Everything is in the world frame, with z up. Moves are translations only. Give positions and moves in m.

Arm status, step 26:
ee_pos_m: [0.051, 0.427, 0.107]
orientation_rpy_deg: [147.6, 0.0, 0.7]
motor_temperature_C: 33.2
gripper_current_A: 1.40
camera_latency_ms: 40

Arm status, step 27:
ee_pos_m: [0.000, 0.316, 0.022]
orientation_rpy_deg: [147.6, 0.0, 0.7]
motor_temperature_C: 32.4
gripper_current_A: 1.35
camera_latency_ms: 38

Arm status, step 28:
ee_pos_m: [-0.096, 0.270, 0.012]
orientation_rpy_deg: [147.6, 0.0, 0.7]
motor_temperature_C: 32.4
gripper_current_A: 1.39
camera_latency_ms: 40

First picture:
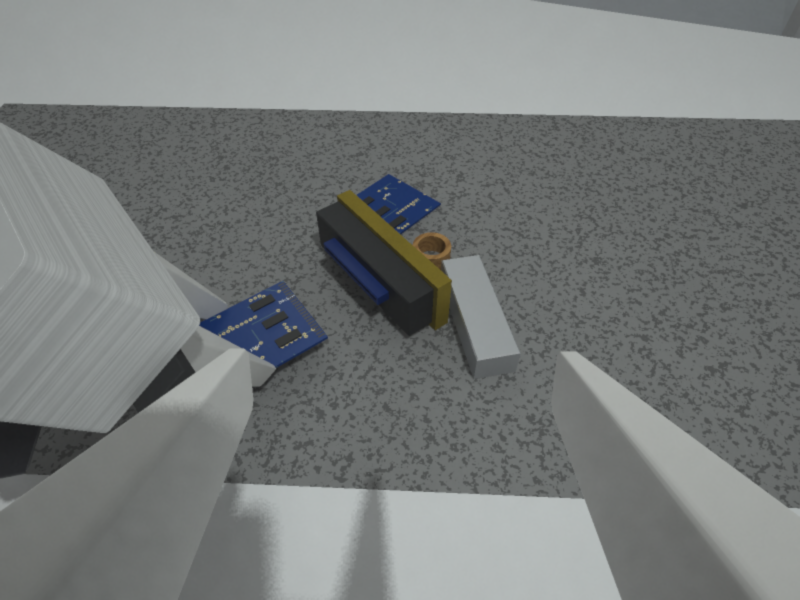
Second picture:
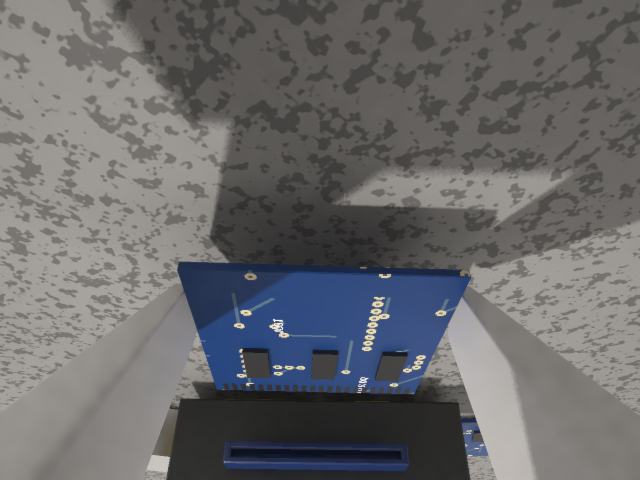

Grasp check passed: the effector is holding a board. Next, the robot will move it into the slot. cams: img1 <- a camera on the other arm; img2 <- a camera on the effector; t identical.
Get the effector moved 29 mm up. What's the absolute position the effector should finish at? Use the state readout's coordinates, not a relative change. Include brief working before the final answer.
Now at [-0.096, 0.270, 0.012]
Move by [0.000, 0.000, 0.029]
x: -0.096 + 0.000 = -0.096
y: 0.270 + 0.000 = 0.270
z: 0.012 + 0.029 = 0.041
Answer: [-0.096, 0.270, 0.041]

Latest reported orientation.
[147.6, 0.0, 0.7]

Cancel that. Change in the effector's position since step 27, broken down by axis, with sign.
[-0.096, -0.046, -0.010]
